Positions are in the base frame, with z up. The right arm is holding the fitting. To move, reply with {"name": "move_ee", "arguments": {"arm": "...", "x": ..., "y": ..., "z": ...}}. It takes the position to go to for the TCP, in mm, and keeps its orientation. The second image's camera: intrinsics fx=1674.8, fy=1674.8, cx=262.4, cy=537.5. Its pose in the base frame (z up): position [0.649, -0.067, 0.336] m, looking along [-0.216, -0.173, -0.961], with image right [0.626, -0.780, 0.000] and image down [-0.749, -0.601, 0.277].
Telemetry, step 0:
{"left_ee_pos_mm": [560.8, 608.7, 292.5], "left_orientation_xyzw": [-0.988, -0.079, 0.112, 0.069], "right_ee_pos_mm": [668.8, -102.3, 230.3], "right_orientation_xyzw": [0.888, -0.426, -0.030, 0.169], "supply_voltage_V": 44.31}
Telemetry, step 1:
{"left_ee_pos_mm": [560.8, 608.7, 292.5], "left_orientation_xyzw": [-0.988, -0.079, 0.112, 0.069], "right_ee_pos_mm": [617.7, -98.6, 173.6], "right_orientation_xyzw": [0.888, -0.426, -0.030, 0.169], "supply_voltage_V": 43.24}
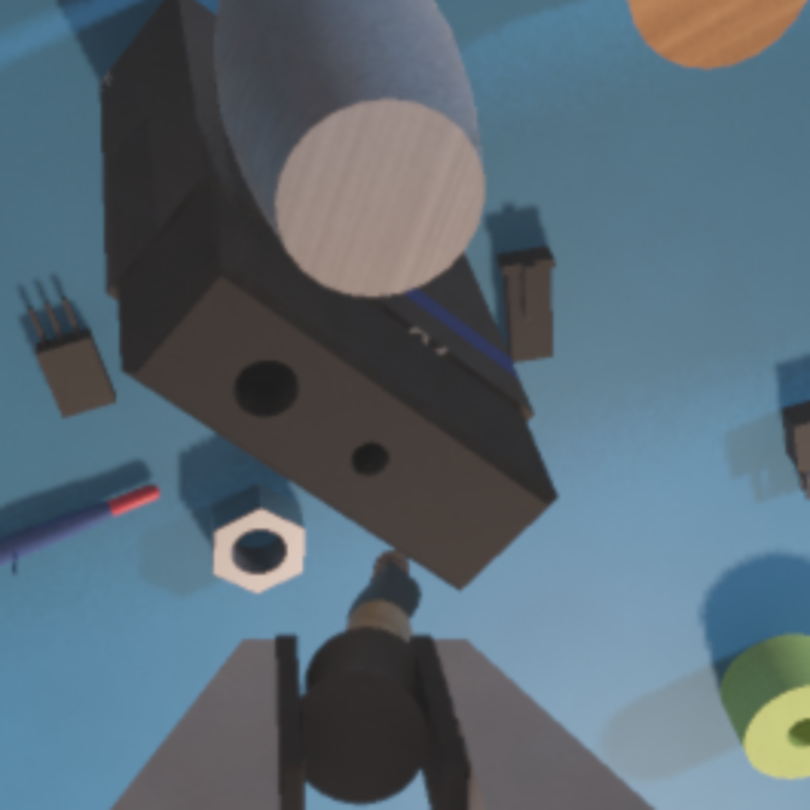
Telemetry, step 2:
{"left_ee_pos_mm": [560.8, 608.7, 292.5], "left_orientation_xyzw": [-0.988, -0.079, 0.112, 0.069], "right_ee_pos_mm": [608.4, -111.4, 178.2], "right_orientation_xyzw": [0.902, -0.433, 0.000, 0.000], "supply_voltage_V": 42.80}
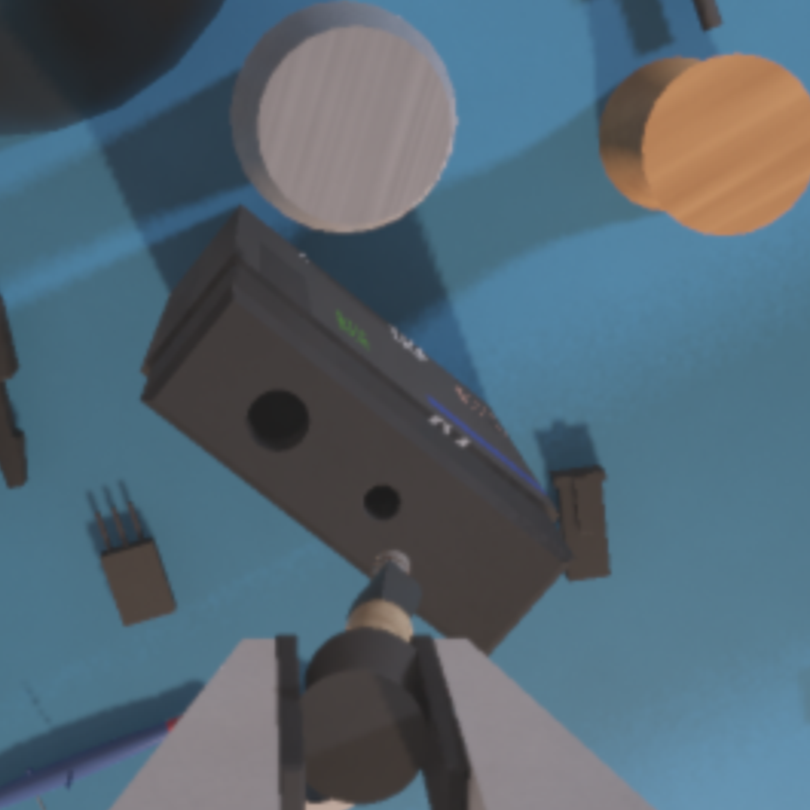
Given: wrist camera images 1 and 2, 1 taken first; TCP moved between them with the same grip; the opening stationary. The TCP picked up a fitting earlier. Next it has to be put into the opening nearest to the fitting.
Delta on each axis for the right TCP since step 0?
[-60.4, -9.1, -52.1]
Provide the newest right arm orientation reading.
[0.902, -0.433, 0.000, 0.000]
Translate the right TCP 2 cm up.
{"name": "move_ee", "arguments": {"arm": "right", "x": 608.4, "y": -111.4, "z": 198.2}}
